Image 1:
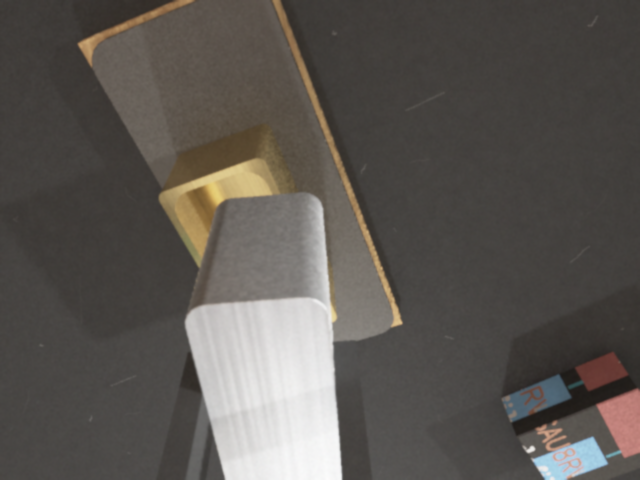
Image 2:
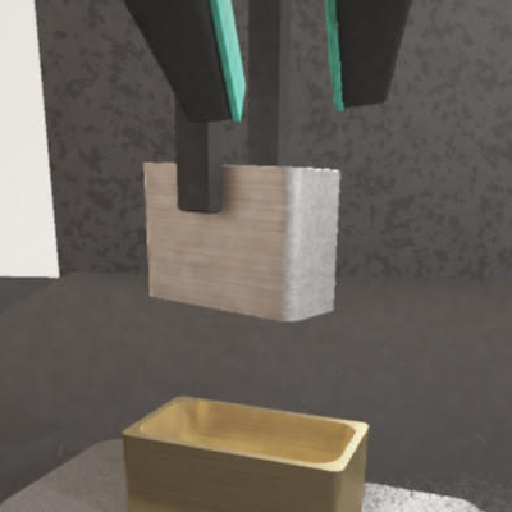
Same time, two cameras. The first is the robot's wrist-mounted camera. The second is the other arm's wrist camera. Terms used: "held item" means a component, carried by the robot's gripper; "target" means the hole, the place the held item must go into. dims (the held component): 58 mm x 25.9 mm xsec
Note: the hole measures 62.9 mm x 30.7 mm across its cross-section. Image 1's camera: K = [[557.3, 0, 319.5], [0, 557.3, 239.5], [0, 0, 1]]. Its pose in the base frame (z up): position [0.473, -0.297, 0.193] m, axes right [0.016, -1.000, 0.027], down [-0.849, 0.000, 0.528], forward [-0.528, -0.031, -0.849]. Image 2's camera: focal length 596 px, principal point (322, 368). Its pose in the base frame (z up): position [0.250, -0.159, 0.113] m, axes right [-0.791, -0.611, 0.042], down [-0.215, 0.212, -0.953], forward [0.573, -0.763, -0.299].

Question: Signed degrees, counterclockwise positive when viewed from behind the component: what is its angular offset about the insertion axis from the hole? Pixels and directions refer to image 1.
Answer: -16
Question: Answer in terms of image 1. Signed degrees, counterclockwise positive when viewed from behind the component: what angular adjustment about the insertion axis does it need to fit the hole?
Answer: +16
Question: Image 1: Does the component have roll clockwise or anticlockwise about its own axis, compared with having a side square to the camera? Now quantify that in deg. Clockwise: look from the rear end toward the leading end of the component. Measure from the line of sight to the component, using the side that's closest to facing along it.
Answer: Anticlockwise, 9°
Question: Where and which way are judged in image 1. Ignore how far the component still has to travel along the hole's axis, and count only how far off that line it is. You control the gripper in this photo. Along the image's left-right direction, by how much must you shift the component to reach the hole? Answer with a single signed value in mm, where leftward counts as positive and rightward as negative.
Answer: +8.4 mm
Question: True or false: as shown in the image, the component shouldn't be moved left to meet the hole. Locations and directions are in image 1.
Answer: False
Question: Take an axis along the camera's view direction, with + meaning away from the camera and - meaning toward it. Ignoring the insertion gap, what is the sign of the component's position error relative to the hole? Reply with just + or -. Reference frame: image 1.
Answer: -
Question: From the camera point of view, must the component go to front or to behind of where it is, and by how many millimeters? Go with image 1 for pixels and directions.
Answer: To behind, 15.7 mm
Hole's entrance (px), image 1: (254, 262)
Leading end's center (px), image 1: (279, 292)
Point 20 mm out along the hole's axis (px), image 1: (249, 299)
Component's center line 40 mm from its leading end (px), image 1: (273, 412)
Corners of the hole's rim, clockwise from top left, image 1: (166, 198), (258, 165), (329, 317), (250, 341)
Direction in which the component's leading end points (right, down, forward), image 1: [-0.03, -0.53, 0.85]
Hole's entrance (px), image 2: (249, 428)
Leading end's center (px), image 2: (239, 301)
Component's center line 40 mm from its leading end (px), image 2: (239, 168)
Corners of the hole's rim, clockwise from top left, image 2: (130, 431), (182, 398), (360, 425), (335, 467)
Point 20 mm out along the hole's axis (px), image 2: (249, 366)
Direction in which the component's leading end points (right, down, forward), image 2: [-0.04, 0.95, 0.30]
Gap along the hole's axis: 35.8 mm
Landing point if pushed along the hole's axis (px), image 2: (239, 407)
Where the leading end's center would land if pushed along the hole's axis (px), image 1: (283, 224)
